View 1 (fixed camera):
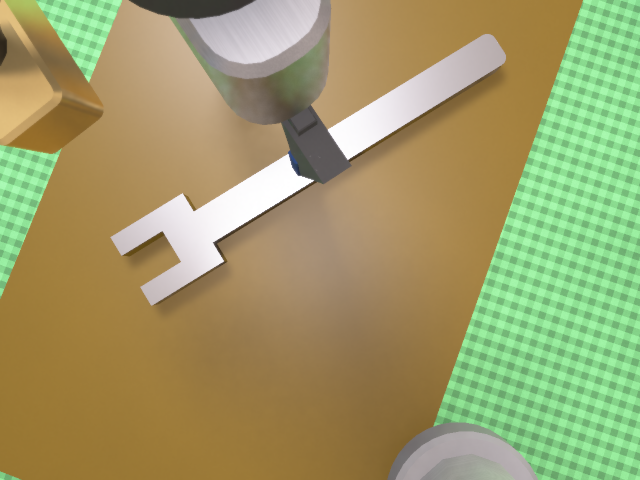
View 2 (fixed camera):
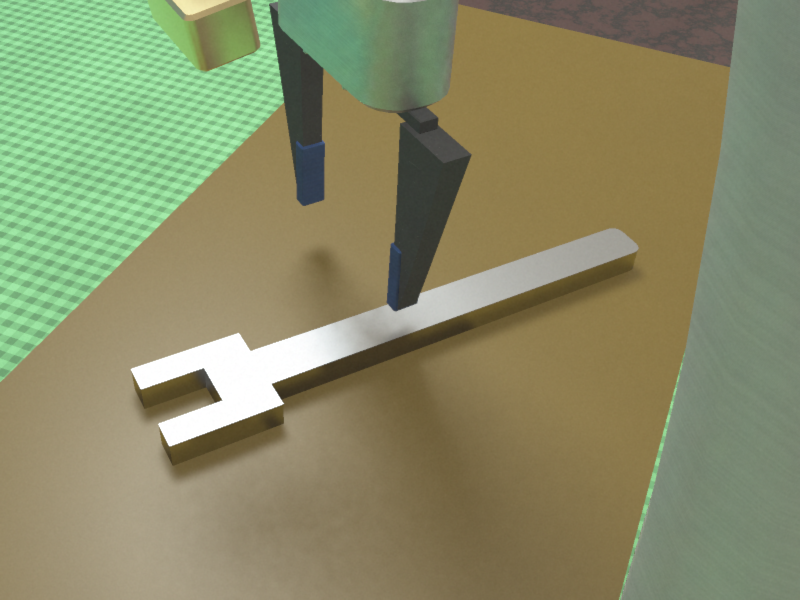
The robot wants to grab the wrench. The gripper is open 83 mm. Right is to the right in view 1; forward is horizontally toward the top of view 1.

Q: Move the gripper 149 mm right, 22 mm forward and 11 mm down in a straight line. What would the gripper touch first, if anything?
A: Nothing
